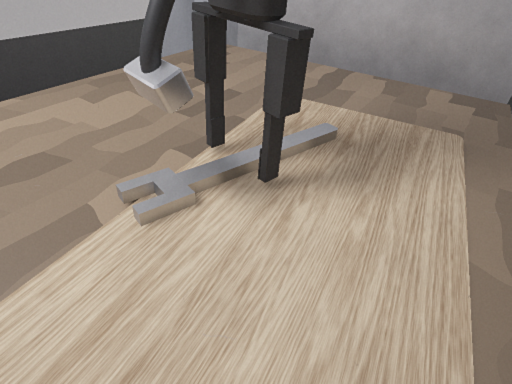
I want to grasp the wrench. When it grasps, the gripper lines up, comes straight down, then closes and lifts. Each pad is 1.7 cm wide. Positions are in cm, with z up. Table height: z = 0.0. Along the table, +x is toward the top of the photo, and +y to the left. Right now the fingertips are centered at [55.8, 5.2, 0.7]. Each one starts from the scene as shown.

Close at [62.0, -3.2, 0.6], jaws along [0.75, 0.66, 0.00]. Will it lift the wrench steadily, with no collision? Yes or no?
No

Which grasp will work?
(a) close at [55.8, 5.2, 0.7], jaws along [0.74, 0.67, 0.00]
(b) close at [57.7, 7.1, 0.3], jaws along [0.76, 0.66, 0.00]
(a)

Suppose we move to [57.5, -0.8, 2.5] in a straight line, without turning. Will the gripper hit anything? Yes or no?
No

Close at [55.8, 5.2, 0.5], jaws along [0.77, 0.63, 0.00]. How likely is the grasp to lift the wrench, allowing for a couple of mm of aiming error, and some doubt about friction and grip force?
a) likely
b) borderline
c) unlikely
a

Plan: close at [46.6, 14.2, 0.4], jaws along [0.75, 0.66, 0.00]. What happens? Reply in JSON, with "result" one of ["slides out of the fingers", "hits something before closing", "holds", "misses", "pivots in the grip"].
{"result": "misses"}

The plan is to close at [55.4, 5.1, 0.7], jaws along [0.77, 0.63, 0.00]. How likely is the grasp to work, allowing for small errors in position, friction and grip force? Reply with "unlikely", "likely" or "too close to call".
likely
